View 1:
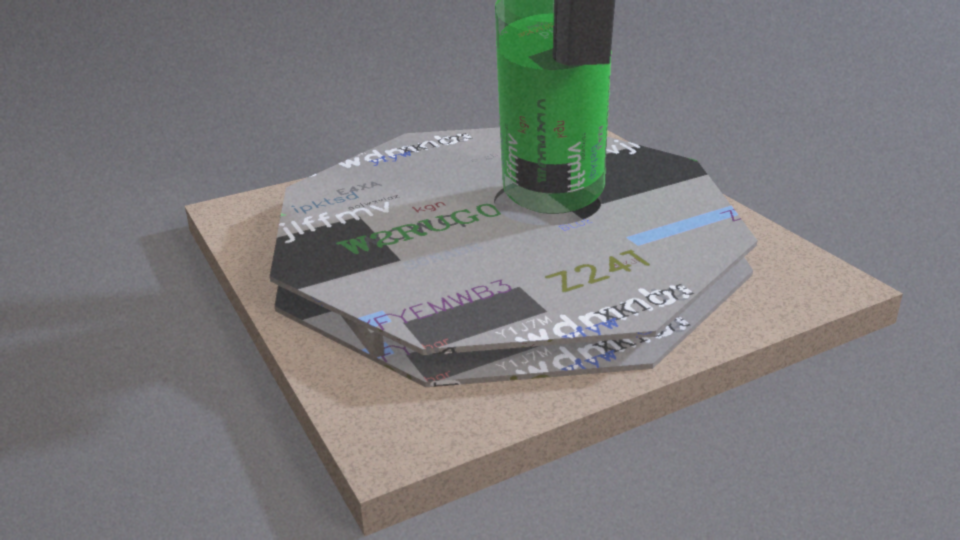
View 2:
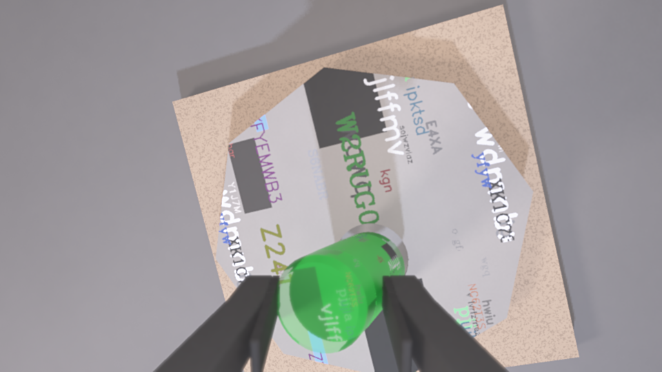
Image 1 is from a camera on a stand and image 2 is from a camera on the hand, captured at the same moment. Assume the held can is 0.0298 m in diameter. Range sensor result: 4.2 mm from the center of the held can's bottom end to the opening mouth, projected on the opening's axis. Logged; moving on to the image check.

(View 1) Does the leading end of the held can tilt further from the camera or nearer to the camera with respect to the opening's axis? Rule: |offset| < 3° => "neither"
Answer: Further
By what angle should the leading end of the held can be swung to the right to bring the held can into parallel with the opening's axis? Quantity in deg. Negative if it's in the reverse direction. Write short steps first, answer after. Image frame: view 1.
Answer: Leading end at (553, 186)
30 mm back along its center line: (553, 98)
If it were straight, that would be at (554, 88)
The difference has a component of 1.2 px to the left
At about 3.66 px/mm, that's 1.2 / 3.66 = 0.3 mm
Its back end leans asin(0.3 / 30) = 1° that way, so its leading end points to the right
Final answer: -1
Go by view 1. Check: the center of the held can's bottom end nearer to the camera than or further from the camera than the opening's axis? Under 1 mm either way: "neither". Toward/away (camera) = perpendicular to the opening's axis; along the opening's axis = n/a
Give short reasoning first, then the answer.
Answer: View 1: leading end at (553, 186), opening at (547, 200)
View 2: leading end at (370, 266), opening at (371, 259)
Let g be the gap along the axis, d the offset away from view 1's camera, and s the offset to the right in view 1
s ≈ 1.6 mm
In view 1 it looks 4.1 mm out along the axis: 0.9 g + 0.44 d = 4.1
In view 2 it looks 0.6 mm across the axis (right is positive): 1.0 d - 0.05 s = 0.6
Solving: g = 4.2 mm, d = 0.7 mm
Final answer: neither
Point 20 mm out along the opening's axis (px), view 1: (548, 137)
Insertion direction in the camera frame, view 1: [0.03, 0.86, 0.50]
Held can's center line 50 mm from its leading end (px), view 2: (328, 297)
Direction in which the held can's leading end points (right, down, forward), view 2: [0.36, -0.02, 0.93]
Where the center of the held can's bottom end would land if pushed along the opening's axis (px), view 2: (371, 263)
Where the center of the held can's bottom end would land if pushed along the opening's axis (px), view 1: (553, 199)
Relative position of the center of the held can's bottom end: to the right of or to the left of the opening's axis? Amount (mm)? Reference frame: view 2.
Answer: Right, 0.6 mm
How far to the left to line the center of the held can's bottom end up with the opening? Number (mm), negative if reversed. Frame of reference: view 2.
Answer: 0.6
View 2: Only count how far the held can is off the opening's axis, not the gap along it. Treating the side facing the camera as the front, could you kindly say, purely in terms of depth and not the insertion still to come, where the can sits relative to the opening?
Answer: Behind it
